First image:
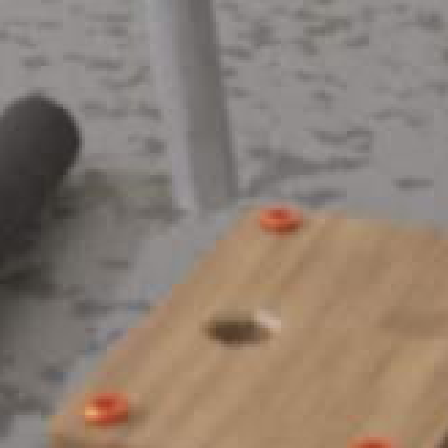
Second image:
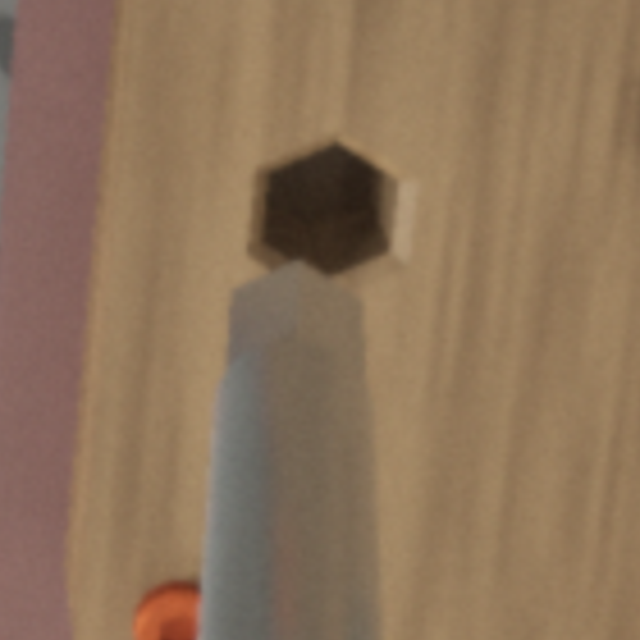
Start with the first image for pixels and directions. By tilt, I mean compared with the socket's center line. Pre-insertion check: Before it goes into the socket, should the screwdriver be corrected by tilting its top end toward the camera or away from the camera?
Its top end should be tilted 3° toward the camera.
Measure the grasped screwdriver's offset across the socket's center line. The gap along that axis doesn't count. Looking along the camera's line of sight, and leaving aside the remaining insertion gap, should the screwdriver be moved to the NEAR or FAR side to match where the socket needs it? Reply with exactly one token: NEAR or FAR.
NEAR
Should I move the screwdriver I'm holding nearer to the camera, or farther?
I should move it nearer.
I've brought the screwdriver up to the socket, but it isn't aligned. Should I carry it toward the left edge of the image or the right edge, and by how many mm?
The right edge, 3.6 mm
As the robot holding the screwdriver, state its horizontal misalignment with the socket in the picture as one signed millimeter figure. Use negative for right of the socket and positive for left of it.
+3.6 mm
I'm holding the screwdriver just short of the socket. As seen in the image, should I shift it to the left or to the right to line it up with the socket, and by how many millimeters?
To the right, 3.6 mm
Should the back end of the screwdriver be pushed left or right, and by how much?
Right, 7°
